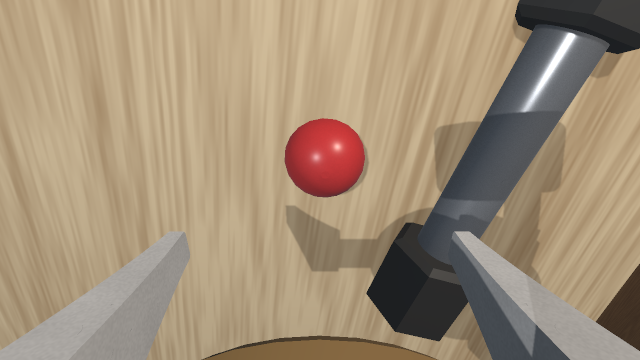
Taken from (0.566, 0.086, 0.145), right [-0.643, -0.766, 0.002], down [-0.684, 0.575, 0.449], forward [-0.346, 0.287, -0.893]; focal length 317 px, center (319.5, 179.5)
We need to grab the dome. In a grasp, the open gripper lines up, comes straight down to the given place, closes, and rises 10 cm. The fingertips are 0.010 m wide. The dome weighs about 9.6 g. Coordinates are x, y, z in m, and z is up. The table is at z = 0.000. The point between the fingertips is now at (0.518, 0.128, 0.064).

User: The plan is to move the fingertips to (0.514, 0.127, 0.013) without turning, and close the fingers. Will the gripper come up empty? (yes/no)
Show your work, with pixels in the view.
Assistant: Open fingertips: (234, 180) and (415, 180)
Their height above the table: 0.013 m
Way in: clear.
The fingers overlap it by 0.006 m from their tips.
They meet a corner or a slope.
That's too steep for friction to hold.
Answer: yes

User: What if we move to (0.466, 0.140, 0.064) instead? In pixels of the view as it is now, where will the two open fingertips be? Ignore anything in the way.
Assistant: (272, 341) and (489, 341)

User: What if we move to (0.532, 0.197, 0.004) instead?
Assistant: (124, 222) and (281, 222)

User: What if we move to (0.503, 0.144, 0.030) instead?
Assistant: (217, 235) and (407, 235)

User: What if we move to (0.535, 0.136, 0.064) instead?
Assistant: (124, 221) and (397, 221)
